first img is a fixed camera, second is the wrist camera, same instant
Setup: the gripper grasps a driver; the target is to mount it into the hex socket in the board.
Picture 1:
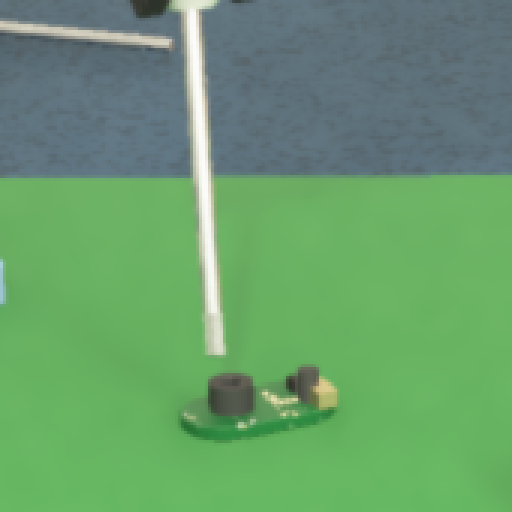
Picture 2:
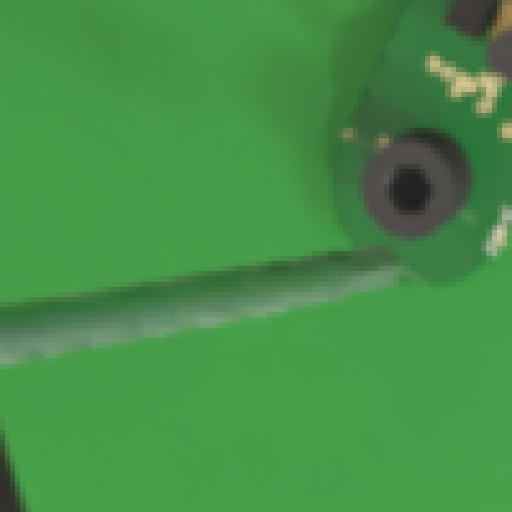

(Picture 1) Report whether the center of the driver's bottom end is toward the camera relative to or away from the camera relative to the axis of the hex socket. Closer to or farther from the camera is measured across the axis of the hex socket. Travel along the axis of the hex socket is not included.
toward

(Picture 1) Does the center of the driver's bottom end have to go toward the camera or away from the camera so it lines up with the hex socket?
away

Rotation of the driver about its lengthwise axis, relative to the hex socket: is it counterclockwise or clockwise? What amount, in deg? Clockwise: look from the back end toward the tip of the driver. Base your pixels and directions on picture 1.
Hard to tell from this view: somewhere between 8° clockwise and 22° counterclockwise. I'd look again from closer, or from another side.

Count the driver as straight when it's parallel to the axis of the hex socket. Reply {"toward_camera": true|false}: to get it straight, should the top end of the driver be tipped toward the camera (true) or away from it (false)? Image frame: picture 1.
{"toward_camera": true}

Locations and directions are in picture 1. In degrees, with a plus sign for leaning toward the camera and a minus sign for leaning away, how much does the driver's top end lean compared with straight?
-13°

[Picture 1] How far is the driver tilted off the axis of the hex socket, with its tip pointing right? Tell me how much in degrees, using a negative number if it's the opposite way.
+3

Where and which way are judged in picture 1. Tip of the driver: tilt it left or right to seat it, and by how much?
Left by 3°

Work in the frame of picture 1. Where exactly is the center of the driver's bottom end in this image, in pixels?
(215, 355)

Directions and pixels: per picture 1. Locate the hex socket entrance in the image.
(230, 381)

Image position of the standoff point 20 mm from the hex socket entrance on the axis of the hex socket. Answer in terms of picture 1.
(229, 299)

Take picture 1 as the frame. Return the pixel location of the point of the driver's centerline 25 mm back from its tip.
(207, 247)

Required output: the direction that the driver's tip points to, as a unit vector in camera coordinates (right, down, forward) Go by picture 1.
[0.08, 0.95, 0.30]

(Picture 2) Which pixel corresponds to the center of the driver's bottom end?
(384, 265)

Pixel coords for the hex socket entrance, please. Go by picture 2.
(407, 190)

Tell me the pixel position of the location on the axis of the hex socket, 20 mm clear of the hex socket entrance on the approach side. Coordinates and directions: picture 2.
(340, 236)

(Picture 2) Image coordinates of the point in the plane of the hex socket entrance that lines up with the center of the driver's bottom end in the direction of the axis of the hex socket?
(410, 245)

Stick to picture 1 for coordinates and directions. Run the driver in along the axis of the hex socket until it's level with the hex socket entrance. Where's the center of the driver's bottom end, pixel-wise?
(216, 389)
